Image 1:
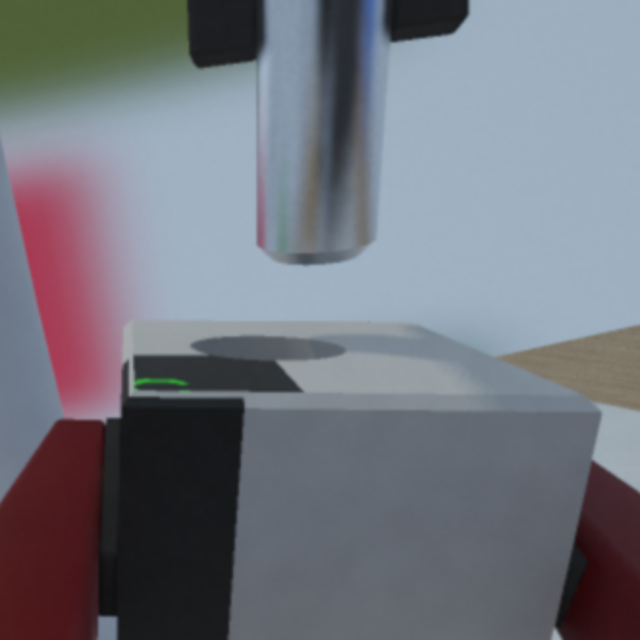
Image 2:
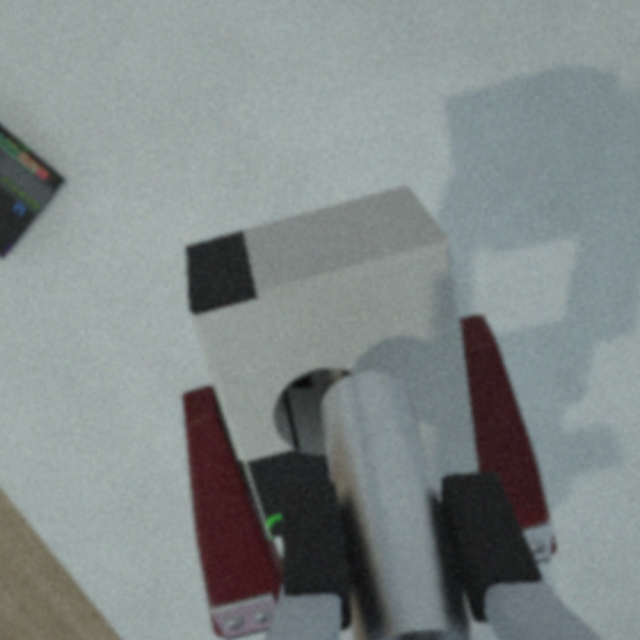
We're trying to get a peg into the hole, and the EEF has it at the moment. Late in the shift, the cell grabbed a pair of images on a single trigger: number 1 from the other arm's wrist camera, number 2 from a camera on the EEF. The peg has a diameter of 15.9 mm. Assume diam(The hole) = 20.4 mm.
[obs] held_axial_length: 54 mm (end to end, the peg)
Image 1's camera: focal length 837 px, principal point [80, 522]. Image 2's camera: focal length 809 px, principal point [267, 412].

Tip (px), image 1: [314, 255]
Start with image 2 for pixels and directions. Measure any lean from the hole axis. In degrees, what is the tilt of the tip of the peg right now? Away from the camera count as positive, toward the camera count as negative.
-8°
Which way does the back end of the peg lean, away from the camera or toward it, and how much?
Away from the camera, 8 degrees.
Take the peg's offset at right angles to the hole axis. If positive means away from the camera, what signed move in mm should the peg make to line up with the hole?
+8.0 mm
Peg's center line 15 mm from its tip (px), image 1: [319, 135]
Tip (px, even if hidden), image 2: [364, 398]
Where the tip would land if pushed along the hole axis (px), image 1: [307, 337]
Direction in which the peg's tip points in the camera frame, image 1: [0.10, 0.87, 0.48]
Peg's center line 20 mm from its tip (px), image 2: [381, 482]
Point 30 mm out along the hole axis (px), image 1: [286, 94]
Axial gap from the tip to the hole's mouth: 1.12 cm
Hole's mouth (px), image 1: [266, 347]
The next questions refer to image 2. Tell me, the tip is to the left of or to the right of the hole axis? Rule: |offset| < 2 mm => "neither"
Right
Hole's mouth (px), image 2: [325, 412]
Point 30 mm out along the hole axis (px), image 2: [355, 513]
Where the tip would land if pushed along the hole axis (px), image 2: [352, 366]
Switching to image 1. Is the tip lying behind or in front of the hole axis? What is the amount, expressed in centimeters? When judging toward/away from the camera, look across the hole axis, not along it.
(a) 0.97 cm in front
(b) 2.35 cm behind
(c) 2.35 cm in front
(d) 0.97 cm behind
d
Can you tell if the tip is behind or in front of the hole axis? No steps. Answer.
Behind
